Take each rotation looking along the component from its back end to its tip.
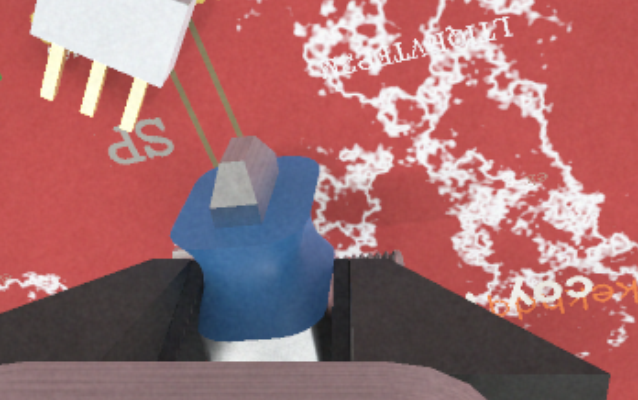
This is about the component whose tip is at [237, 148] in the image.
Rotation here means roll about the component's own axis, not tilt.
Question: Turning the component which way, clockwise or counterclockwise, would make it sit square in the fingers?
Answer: clockwise
